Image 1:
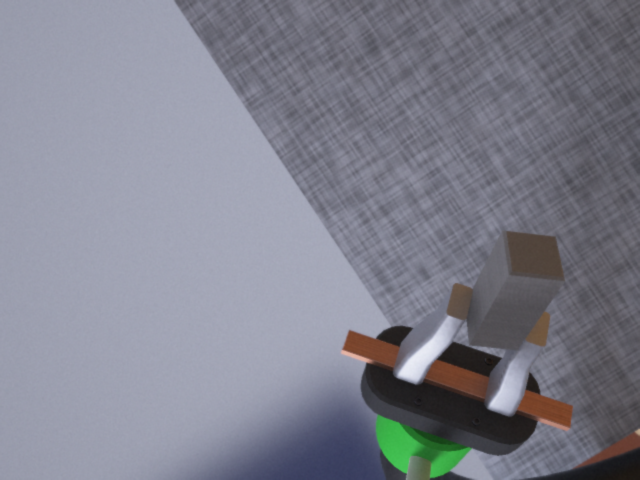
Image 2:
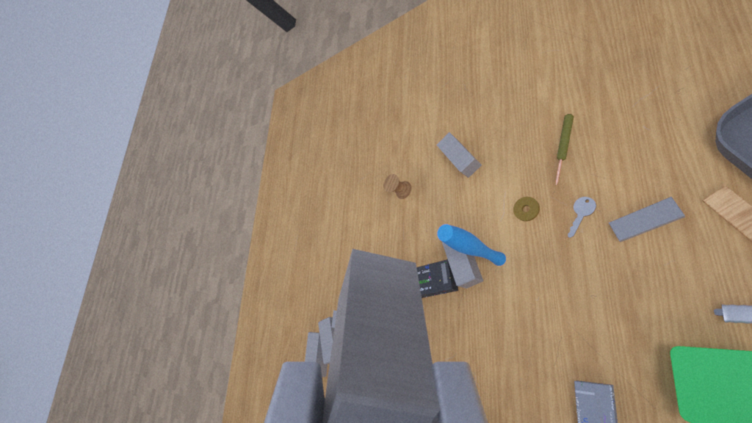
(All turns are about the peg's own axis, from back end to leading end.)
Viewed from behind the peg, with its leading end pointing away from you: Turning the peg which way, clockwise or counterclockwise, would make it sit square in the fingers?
Counterclockwise
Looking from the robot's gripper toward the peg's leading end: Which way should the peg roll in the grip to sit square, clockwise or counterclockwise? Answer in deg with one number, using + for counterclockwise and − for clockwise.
15
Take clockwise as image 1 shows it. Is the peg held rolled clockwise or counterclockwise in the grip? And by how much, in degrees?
Counterclockwise, 15 degrees
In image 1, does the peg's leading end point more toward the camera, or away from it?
Toward
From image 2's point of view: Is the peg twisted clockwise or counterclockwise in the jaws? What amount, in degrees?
Clockwise, 15 degrees
